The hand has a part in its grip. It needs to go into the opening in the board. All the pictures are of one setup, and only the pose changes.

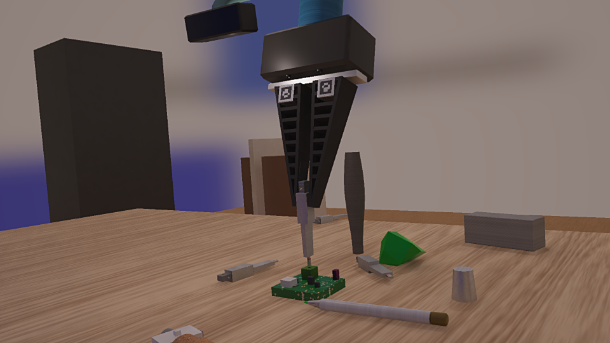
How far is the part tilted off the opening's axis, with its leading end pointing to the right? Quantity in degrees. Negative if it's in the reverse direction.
0.0
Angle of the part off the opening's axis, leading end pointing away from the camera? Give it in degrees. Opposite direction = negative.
0.0
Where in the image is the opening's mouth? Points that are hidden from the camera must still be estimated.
(309, 267)
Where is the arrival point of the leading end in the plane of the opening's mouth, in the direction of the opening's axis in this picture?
(309, 267)

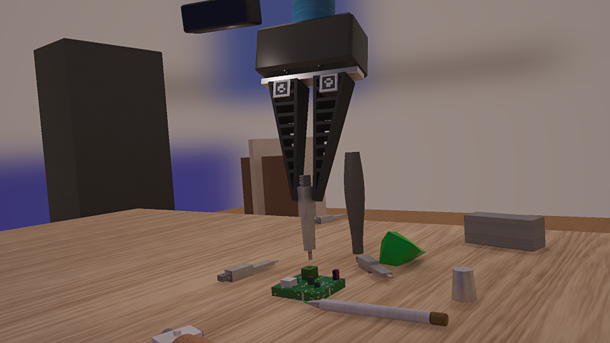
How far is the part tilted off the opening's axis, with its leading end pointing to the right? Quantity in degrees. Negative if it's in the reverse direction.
0.0
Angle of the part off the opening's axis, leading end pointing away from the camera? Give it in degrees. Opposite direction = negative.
0.0
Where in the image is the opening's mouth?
(309, 267)
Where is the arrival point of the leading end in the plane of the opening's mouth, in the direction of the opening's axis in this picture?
(310, 266)
